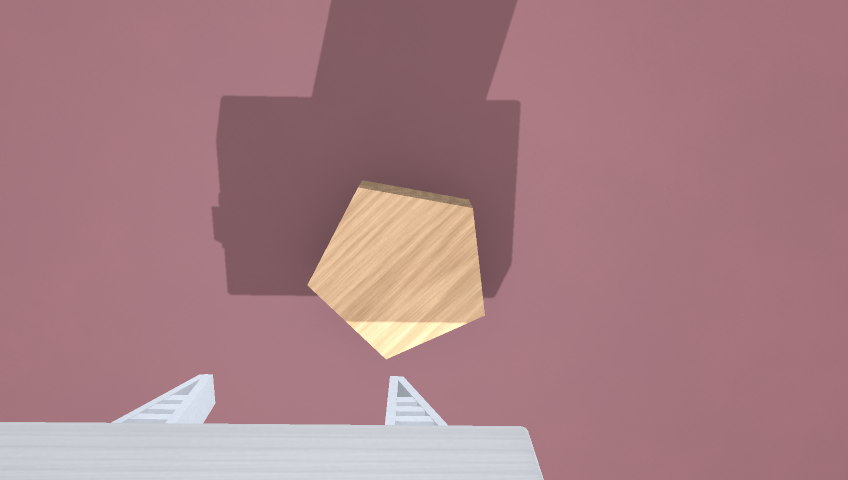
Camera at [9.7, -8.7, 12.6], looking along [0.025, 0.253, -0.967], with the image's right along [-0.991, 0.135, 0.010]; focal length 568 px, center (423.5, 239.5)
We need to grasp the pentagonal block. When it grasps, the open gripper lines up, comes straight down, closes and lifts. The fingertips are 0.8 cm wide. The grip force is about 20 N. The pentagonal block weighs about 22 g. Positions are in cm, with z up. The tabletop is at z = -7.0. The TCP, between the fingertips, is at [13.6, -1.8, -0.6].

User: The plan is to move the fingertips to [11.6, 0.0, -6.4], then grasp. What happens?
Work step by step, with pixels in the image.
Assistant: Open fingertips: [334, 343] and [459, 344]
Their height above the table: 0.6 cm
Way in: clear.
The fingers overlap it by 0.9 cm from their tips.
They meet a corner or a slope.
That's too steep for friction to hold.
Answer: It slips out as the fingers close.

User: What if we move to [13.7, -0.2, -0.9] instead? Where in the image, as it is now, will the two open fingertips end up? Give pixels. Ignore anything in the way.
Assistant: [229, 434] and [397, 436]

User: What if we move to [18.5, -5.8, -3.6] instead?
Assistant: [53, 234] and [209, 236]

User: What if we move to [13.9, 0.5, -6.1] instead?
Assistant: [275, 369] and [400, 370]

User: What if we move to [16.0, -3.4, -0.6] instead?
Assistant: [106, 343] and [286, 345]
